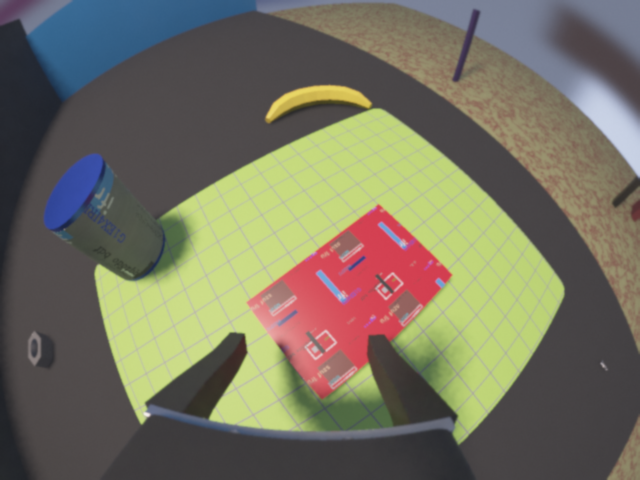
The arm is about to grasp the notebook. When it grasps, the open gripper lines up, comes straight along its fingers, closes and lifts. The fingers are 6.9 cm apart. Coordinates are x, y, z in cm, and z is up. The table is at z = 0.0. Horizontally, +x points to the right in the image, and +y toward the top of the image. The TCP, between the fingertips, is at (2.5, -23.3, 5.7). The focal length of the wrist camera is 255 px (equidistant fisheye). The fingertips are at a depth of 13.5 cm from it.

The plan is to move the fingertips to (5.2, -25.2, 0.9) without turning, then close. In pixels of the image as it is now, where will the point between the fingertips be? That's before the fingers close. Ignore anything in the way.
(347, 374)

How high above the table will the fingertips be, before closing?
0.9 cm

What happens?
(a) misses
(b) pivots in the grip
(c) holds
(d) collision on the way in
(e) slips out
d

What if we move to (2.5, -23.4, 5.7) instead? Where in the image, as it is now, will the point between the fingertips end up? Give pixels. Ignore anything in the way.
(307, 348)

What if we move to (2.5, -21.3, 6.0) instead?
(306, 310)

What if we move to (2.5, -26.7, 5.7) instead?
(305, 405)

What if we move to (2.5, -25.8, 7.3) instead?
(303, 391)

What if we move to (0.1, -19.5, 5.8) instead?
(267, 282)

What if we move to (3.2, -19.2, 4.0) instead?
(318, 286)

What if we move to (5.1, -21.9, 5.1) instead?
(350, 322)
